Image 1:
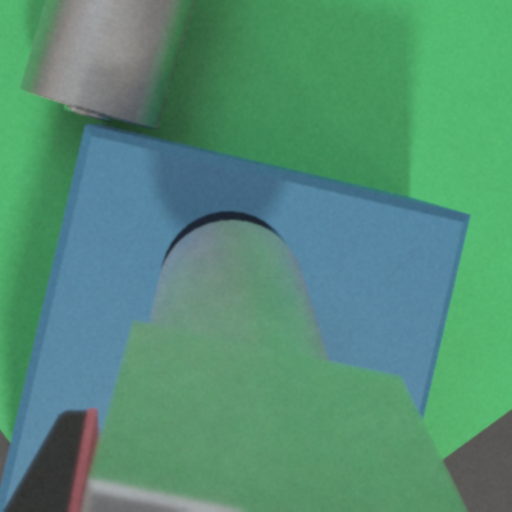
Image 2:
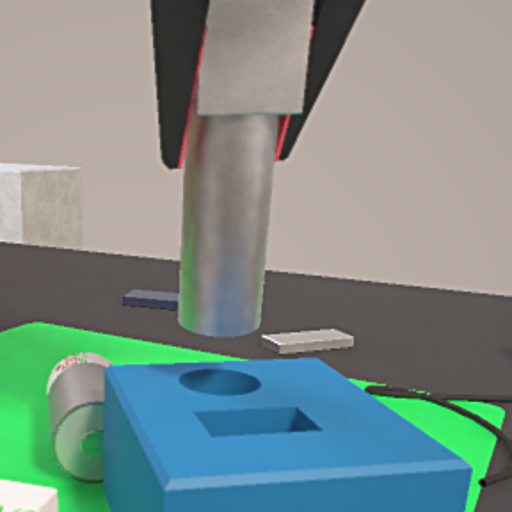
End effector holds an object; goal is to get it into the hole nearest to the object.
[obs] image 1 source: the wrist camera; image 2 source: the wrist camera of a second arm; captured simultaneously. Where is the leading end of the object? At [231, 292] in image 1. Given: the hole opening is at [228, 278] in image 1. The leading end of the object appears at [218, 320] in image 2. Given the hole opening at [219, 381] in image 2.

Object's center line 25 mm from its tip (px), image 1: [233, 342]

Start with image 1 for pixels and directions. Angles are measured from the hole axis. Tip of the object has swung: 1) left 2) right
2

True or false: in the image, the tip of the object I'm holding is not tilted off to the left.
True
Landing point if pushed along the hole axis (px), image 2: [215, 380]

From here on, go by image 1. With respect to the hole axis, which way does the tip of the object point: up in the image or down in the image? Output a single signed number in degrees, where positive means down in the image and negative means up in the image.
-7
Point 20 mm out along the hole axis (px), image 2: [223, 322]
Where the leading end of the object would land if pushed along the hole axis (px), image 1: [223, 273]
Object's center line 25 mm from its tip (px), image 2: [223, 244]

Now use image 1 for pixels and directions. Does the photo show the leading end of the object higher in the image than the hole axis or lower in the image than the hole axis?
Higher

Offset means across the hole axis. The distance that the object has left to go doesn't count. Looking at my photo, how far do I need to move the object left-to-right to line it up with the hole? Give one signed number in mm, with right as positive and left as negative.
+1 mm
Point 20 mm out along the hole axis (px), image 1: [237, 297]
